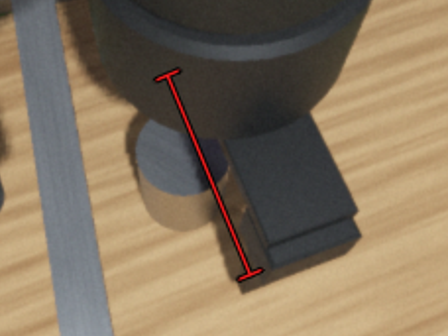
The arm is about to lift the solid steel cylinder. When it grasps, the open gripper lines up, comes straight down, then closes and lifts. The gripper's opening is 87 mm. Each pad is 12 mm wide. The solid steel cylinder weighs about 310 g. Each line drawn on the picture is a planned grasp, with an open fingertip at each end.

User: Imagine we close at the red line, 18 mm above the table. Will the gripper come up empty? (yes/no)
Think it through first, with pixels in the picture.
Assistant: Open fingertips: [167, 75] and [250, 274]
Way in: clear.
The fingers overlap it by 27 mm from their tips.
Width at the pads: 32 mm
Once gripped, the pads press on it about 15° from head-on.
Weight: about 310 g
Center of mass: [183, 172], 10 mm horizontally from the middle of where it's gripped
The pads can hold that.
Answer: no
